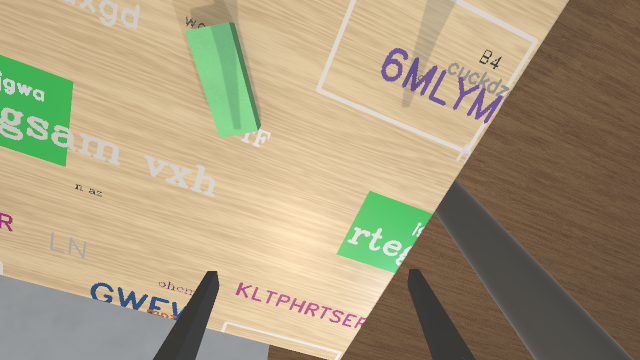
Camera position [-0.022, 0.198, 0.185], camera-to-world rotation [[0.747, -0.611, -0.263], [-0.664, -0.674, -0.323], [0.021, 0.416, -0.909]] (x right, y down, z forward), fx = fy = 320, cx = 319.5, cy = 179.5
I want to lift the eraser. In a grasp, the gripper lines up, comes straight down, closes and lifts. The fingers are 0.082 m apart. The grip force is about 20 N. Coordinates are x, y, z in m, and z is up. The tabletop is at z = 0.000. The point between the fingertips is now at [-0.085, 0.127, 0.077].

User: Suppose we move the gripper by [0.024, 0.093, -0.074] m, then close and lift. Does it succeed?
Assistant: Yes
